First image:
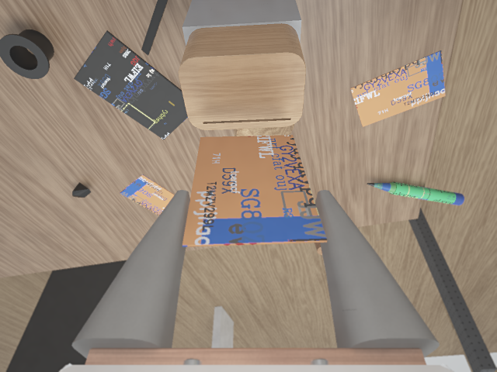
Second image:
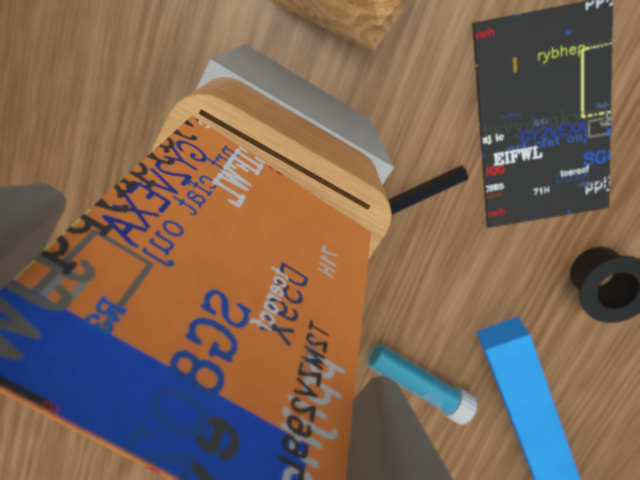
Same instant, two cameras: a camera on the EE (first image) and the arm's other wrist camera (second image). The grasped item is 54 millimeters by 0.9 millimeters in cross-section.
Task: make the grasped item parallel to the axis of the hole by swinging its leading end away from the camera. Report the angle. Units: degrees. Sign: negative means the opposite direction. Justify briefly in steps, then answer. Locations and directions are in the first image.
If it were straight, the grasped item would be seen about 38° from end-on
It's seen about 28° from end-on
Its tail end leans 38 - 28 = 10° closer to the camera, so its leading end points farther from the camera
Final answer: -10

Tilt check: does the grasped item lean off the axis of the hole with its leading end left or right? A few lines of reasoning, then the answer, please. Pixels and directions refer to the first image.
Leading end at [246, 136]
50 mm back along its center line: [250, 186]
If it were straight, that would be at [246, 201]
The difference has a component of 4.2 px right
At about 2.12 px/mm, that's 4.2 / 2.12 = 2.0 mm
Its tail end leans asin(2.0 / 50) = 2° that way, so its leading end points left
Final answer: left

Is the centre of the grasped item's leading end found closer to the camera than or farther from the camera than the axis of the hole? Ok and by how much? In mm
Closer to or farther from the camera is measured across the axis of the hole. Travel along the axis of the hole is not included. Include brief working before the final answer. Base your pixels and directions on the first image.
The first image: leading end at [246, 136], hole at [246, 121]
The second image: leading end at [283, 176], hole at [287, 161]
Let g be the gap along the axis, d the offset away from the first image's camera, and s the offset to the right in the first image
s ≈ 0.2 mm
In the first image it looks 9.0 mm out along the axis: 0.58 g + 0.82 d = 9.0
In the second image it looks 4.0 mm out along the axis: 0.26 g - 0.9 d - 0.36 s = 4.0
Solving: g = 15.6 mm, d = 0.0 mm
Final answer: 0.0 mm

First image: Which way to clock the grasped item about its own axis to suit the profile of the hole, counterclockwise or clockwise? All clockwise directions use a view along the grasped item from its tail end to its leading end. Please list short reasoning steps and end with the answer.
Across its leading end, its midline runs from [203, 137] to [290, 135]
Matched to the hole, that would run from [203, 139] to [290, 133]
So it's rolled about 3° clockwise
Final answer: counterclockwise

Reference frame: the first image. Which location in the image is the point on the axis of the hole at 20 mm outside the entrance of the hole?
[246, 141]

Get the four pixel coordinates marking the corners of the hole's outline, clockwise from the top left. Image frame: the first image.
[203, 121], [289, 118], [289, 120], [204, 123]

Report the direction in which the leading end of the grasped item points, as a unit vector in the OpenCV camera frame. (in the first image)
[-0.04, -0.59, 0.81]

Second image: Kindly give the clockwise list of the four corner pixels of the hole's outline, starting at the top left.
[203, 110], [368, 204], [365, 208], [200, 115]

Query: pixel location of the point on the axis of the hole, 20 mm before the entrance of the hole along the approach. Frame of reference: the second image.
[283, 181]

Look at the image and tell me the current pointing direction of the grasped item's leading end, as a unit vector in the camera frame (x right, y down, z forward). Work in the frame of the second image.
[0.14, -0.49, 0.86]

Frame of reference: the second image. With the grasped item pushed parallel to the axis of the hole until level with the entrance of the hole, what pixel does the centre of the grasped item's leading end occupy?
[286, 161]

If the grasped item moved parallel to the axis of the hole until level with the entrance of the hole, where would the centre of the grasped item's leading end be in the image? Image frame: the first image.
[246, 120]
